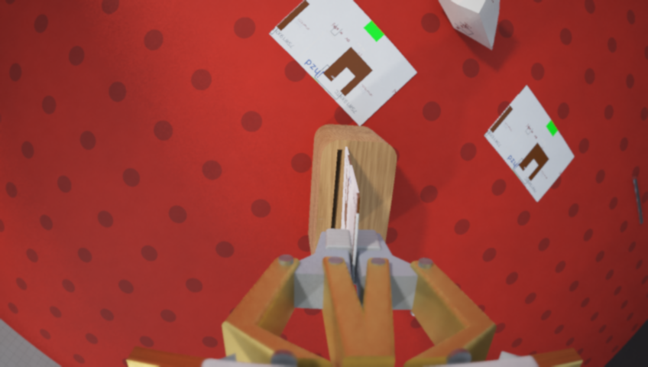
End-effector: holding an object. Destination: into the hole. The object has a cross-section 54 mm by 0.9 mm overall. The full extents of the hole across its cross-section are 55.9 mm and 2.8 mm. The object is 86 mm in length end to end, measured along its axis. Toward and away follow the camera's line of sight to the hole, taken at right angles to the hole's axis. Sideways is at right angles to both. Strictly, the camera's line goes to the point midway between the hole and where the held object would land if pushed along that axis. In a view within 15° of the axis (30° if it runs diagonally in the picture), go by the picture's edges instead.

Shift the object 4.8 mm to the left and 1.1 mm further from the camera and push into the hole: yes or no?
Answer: No. Tilt the object's tail end 5 deg to the right and 5 deg further from the camera, pivoting on its tip. Then make that move, and push it straight in.
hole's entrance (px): [335, 198]
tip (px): [343, 194]
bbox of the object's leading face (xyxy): [340, 149, 346, 237]
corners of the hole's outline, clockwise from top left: [337, 149], [342, 149], [334, 242], [329, 242]
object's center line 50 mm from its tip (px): [348, 231]
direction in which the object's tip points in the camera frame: [0.01, -0.28, 0.96]
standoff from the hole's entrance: 2.4 mm
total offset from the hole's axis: 4.9 mm
